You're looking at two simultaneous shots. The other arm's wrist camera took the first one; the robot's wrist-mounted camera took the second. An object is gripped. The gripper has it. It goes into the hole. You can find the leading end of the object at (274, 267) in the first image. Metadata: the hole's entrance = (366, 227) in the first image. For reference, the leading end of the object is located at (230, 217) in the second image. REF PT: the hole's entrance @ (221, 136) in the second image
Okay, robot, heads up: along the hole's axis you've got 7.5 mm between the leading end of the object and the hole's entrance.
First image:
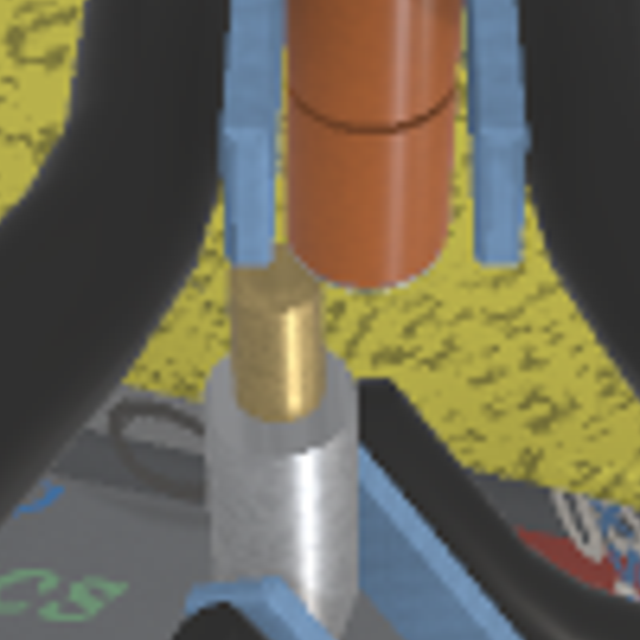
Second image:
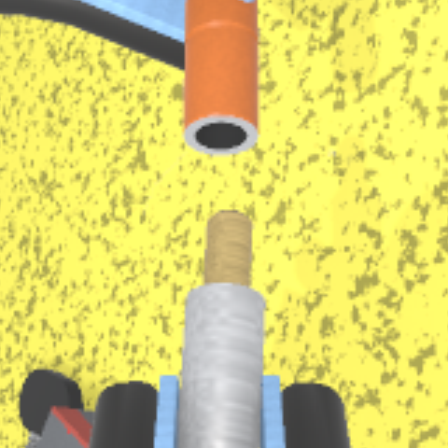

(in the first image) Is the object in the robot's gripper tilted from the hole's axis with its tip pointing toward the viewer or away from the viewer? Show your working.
Tip at (274, 267)
20 mm back along its center line: (283, 492)
If it were straight, that would be at (276, 477)
The difference has a component of 15.9 px toward the viewer
At about 13.49 px/mm, that's 15.9 / 13.49 = 1.2 mm
Its tail end leans asin(1.2 / 20) = 3° that way, so its tip points away from the viewer
=> Away
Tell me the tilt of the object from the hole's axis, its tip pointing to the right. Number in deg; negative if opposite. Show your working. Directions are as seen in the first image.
Tip at (274, 267)
20 mm back along its center line: (283, 492)
If it were straight, that would be at (276, 477)
The difference has a component of 7.2 px to the right
At about 16.22 px/mm, that's 7.2 / 16.22 = 0.4 mm
Its tail end leans asin(0.4 / 20) = 1° that way, so its tip points to the left
=> -1
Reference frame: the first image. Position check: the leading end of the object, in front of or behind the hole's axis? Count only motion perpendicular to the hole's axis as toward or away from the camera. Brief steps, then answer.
The first image: tip at (274, 267), hole at (366, 227)
The second image: tip at (230, 217), hole at (221, 136)
Let g be the gap along the axis, d the offset away from the first image's camera, and s the offset to the right in the first image
s ≈ -5.0 mm
In the first image it looks 2.4 mm out along the axis: 0.66 g - 0.75 d - 0.02 s = 2.4
In the second image it looks 9.5 mm out along the axis: 0.86 g + 0.21 d - 0.47 s = 9.5
Solving: g = 7.5 mm, d = 3.5 mm
=> Behind
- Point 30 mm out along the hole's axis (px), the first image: (357, 548)
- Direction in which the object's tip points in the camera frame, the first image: [0.00, -0.77, -0.64]
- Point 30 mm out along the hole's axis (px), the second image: (219, 379)
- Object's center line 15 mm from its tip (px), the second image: (224, 332)
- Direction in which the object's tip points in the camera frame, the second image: [0.06, -0.93, 0.37]
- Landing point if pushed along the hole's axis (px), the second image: (230, 162)
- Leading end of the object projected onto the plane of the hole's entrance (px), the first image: (273, 178)
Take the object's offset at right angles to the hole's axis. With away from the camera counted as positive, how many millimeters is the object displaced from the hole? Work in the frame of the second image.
6.0 mm
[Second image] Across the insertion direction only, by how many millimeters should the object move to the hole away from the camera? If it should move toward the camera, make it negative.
-6.0 mm
